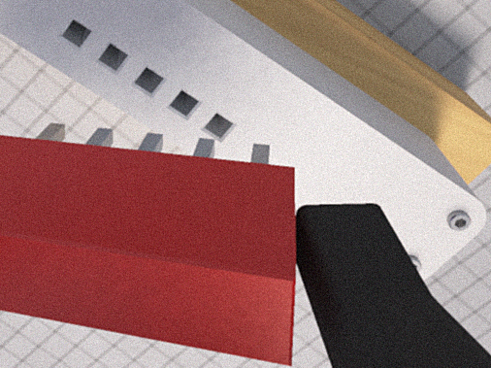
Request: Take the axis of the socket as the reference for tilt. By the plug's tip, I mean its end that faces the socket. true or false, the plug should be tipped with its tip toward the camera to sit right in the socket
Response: true
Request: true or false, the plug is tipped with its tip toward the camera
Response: false
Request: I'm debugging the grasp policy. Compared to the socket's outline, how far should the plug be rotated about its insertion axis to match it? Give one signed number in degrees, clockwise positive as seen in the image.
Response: 36°
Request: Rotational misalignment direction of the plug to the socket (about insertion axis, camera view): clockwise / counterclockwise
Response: counterclockwise
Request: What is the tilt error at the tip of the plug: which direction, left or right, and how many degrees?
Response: Right, 12°
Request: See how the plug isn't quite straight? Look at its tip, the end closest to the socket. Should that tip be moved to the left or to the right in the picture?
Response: Left
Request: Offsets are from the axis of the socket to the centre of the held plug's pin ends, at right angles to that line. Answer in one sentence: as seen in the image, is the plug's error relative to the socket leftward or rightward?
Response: Its error is rightward.
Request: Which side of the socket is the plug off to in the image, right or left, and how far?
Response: Right, 1 mm
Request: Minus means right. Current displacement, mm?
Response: -1 mm
